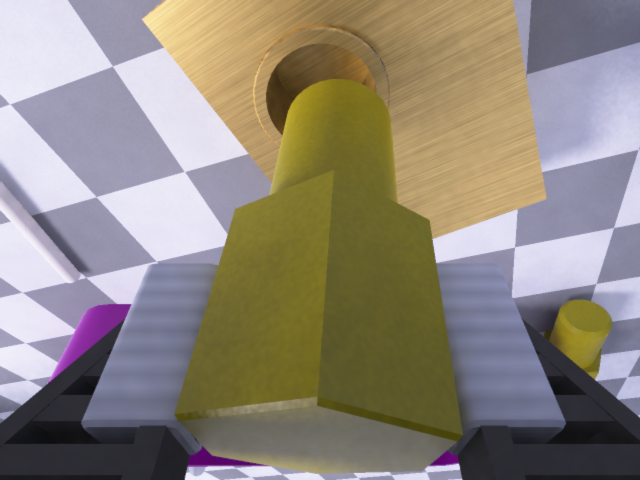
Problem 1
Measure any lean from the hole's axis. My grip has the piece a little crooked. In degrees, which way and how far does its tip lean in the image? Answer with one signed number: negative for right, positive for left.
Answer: -4°
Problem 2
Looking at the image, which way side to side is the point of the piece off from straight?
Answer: Right
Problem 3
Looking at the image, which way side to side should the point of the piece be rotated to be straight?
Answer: Left
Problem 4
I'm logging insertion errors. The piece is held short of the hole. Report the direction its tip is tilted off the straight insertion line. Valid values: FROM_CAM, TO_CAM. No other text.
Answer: TO_CAM
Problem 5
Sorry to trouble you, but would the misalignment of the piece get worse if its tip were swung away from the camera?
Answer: No
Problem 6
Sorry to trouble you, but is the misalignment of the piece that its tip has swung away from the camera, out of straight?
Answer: No
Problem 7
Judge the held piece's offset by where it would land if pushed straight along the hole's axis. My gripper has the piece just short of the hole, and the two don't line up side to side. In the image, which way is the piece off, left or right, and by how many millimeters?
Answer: Right, 3.6 mm
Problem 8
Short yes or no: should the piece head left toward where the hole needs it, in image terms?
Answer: Yes
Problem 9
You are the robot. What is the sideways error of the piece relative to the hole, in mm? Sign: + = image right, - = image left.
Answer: +3.6 mm
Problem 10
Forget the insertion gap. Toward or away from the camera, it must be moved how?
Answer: Away from the camera
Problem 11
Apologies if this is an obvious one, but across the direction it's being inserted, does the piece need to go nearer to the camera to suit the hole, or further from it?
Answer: further
